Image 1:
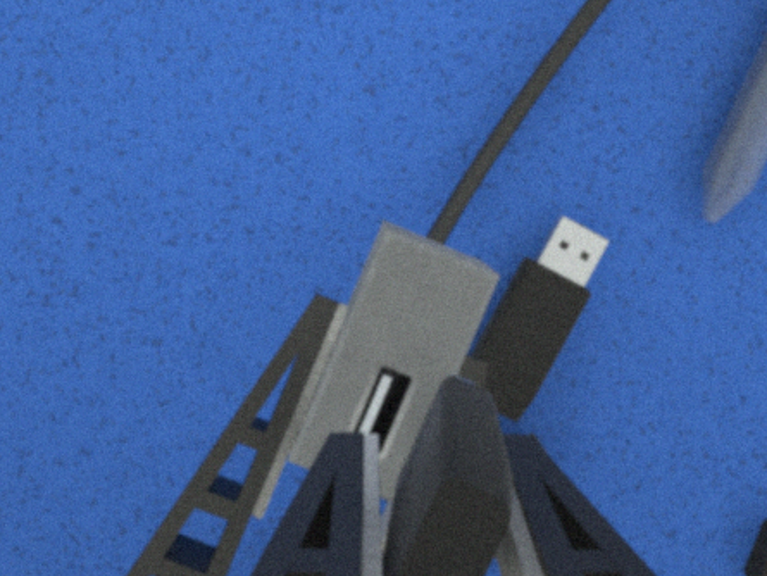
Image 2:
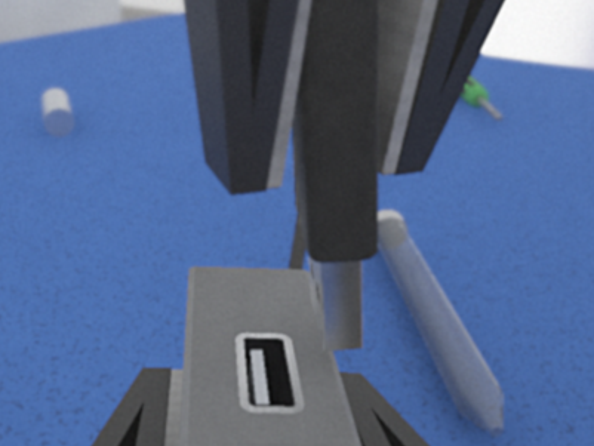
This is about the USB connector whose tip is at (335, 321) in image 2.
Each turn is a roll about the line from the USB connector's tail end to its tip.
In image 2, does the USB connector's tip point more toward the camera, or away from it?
away
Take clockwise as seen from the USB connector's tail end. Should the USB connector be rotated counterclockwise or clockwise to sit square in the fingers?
counterclockwise
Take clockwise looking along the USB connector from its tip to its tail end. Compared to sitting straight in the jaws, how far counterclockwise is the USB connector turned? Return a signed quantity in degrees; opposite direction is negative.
23
